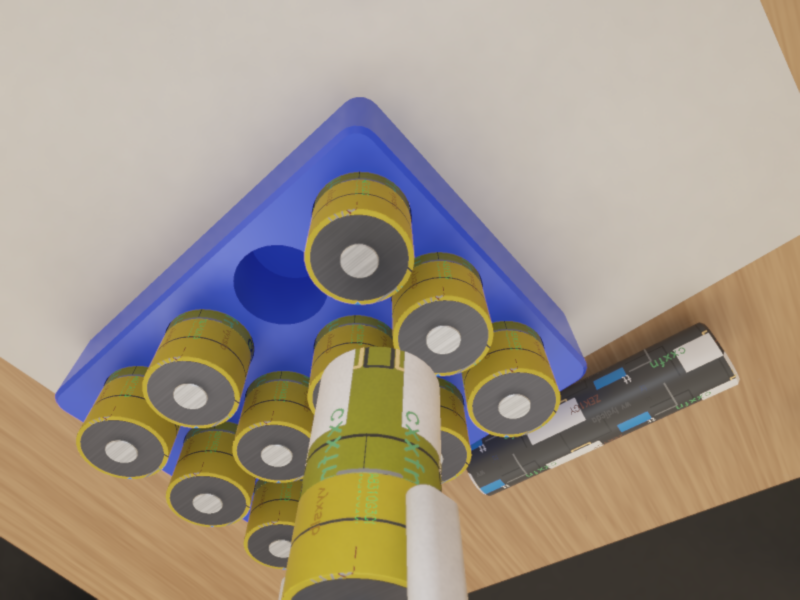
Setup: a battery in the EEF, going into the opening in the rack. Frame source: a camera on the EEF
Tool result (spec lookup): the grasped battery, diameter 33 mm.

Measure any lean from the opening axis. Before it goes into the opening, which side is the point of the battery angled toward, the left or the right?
It's angled toward the right.

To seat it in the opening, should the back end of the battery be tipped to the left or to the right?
right

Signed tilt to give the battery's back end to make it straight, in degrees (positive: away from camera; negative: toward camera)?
-6°

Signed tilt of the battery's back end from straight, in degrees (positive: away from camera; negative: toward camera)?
+6°

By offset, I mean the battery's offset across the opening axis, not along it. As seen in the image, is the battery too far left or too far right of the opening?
Too far right

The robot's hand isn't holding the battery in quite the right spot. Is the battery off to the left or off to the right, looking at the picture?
It's off to the right.

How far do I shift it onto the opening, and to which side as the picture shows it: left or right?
35 mm to the left

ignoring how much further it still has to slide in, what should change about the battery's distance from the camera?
make it farther

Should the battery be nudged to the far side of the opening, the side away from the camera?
Yes

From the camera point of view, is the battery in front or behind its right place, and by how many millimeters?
In front, 9 mm
